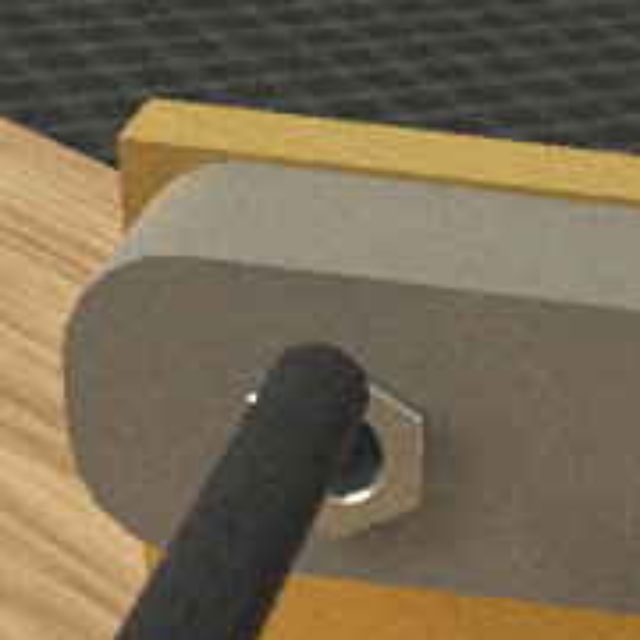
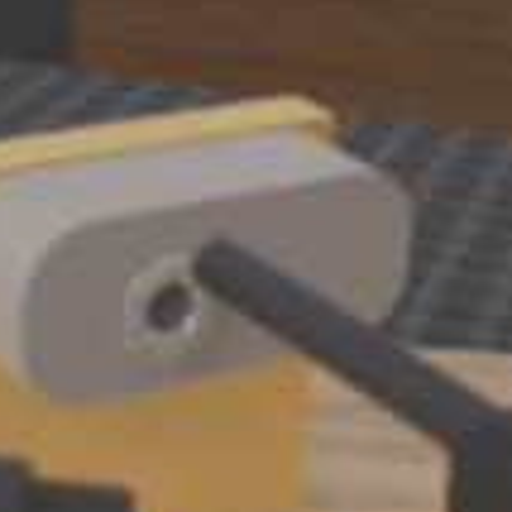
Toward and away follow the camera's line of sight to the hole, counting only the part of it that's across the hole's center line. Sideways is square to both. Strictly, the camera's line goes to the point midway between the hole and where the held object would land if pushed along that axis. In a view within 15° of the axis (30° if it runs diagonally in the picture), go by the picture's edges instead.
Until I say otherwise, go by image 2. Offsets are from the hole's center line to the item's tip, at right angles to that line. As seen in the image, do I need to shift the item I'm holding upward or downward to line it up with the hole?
downward
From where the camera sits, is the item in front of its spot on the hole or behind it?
in front
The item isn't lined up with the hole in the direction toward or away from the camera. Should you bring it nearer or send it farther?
Farther
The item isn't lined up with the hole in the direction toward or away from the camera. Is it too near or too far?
Too near
